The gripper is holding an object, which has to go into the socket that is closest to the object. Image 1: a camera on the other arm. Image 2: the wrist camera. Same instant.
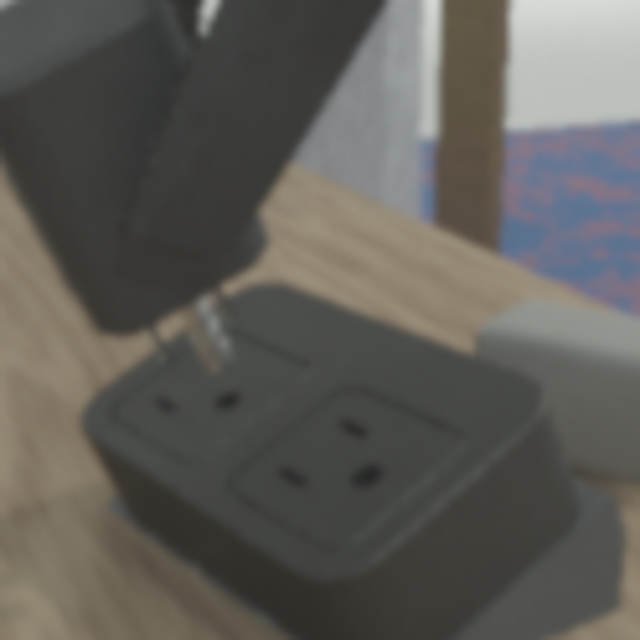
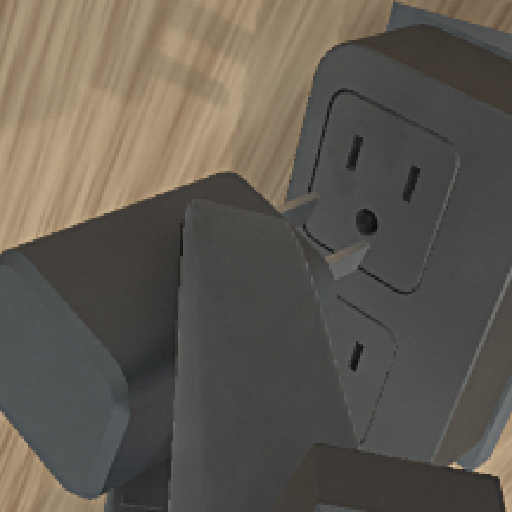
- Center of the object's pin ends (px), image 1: [208, 350]
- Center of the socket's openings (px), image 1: [208, 391]
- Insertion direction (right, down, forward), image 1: [0.36, 0.78, 0.52]
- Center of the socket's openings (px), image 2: [374, 194]
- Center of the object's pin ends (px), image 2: [325, 250]
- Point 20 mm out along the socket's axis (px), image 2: [304, 224]
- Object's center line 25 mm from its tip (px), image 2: [226, 297]
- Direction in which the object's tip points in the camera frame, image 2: [0.71, -0.40, 0.58]
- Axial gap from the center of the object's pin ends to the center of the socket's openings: 11.8 mm
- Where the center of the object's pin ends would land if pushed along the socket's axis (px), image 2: [364, 232]
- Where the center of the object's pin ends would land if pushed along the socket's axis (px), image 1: [234, 403]
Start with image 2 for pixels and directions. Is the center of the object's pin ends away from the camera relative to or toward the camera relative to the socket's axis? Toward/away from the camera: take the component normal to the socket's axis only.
Away
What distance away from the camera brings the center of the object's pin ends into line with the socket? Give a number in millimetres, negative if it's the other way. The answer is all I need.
-5.5
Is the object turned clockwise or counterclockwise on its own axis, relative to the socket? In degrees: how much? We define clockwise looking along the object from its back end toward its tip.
14 deg clockwise
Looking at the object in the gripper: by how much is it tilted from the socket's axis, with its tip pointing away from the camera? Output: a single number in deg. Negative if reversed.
-3
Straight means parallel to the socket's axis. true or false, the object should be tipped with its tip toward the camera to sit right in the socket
false
